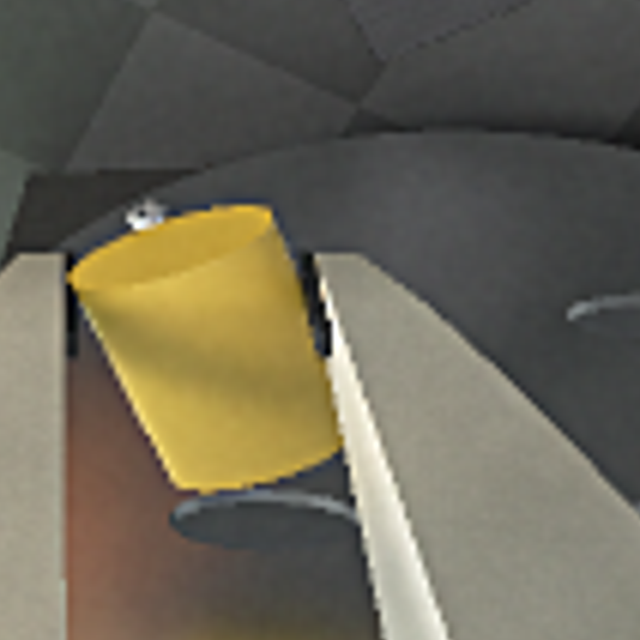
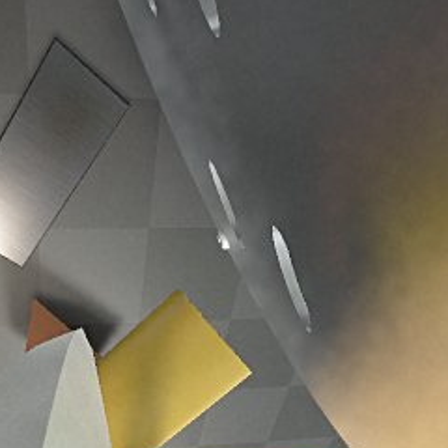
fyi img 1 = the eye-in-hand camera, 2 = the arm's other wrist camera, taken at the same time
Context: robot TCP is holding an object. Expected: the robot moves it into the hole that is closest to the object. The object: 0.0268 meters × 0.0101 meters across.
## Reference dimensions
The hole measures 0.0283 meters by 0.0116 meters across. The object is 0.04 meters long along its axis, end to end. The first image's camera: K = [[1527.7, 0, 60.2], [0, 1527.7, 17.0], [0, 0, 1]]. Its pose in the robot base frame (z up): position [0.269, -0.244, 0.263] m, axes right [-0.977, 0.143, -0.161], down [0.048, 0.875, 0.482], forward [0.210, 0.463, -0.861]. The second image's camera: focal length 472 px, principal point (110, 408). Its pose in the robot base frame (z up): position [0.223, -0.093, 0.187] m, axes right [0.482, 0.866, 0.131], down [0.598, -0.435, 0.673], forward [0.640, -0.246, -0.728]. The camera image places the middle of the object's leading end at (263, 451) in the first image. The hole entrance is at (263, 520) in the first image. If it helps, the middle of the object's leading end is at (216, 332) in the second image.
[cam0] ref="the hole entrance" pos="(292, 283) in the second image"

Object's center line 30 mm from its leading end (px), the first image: (194, 301)
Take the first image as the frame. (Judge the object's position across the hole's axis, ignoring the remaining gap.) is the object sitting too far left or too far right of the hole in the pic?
too far right
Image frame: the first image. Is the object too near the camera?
Yes
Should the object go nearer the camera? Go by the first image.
No
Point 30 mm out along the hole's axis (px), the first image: (245, 361)
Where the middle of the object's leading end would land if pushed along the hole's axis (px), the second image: (301, 289)
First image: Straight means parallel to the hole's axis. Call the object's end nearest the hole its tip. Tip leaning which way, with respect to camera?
Away from the camera.
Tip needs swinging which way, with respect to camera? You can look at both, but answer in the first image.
Toward the camera.
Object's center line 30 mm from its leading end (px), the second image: (114, 420)
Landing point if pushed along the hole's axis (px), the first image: (274, 548)
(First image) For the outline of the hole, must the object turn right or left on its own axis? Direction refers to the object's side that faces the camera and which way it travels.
Left
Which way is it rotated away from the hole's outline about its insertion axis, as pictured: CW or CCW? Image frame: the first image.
CCW
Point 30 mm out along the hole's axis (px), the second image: (166, 348)
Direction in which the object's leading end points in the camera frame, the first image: [0.36, 0.78, 0.51]
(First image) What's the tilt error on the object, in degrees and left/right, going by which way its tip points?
13° right
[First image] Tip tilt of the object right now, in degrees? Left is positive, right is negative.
-13°
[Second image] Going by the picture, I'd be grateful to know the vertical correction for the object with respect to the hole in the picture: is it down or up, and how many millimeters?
Up, 1.9 mm
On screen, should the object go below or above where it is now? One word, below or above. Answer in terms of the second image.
above
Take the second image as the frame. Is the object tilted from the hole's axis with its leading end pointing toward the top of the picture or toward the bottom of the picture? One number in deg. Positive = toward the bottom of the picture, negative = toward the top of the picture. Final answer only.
-14
